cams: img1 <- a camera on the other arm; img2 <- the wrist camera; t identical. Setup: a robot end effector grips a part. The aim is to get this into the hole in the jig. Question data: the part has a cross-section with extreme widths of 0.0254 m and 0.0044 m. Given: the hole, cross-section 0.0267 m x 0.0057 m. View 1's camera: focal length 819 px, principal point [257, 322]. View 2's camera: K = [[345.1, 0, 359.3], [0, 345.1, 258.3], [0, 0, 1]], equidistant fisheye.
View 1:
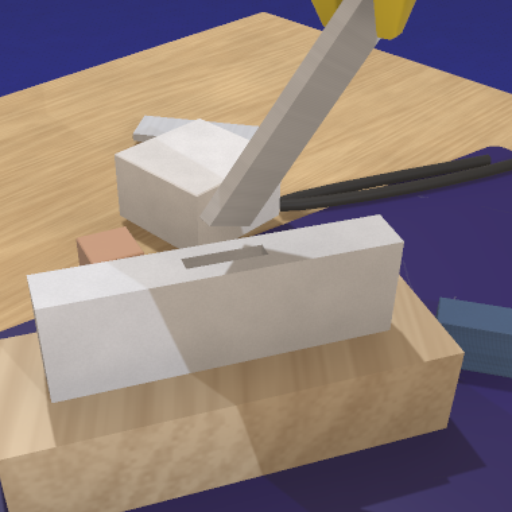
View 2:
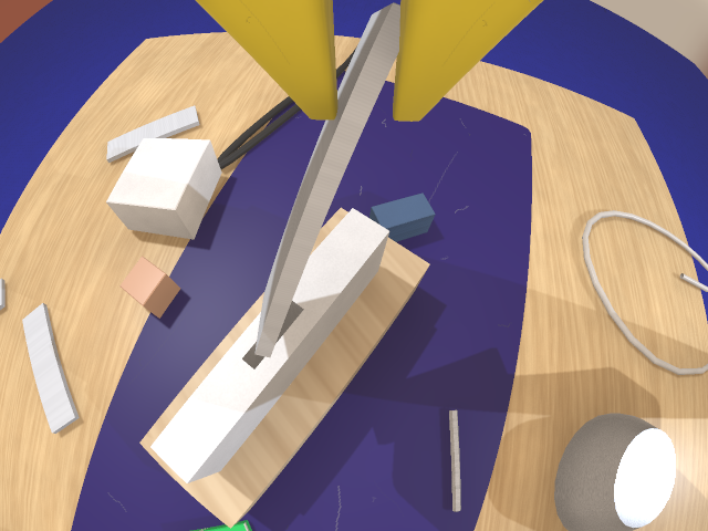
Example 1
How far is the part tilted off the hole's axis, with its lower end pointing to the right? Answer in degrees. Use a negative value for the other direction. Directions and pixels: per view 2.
-19
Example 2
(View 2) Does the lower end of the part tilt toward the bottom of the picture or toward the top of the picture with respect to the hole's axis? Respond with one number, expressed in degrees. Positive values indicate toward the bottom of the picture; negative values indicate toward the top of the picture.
27
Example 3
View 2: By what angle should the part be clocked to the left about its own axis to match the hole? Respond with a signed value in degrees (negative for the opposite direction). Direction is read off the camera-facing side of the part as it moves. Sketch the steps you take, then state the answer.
Across its lower end, its midline runs from [259, 322] to [273, 325]
Matched to the hole, that would run from [261, 319] to [272, 328]
So it's rolled about 34° to the right
=> 34
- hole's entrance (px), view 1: [225, 256]
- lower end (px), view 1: [225, 222]
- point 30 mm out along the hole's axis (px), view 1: [225, 170]
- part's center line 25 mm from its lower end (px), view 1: [271, 153]
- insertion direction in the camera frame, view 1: [-0.02, 0.78, 0.62]
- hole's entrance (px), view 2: [273, 334]
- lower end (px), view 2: [266, 323]
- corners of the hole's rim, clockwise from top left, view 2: [291, 299], [304, 309], [254, 369], [241, 358]
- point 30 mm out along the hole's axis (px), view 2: [254, 304]
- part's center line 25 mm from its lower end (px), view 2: [288, 259]
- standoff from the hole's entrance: 12.5 mm
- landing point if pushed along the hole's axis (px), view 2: [273, 334]
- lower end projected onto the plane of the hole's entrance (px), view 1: [225, 256]
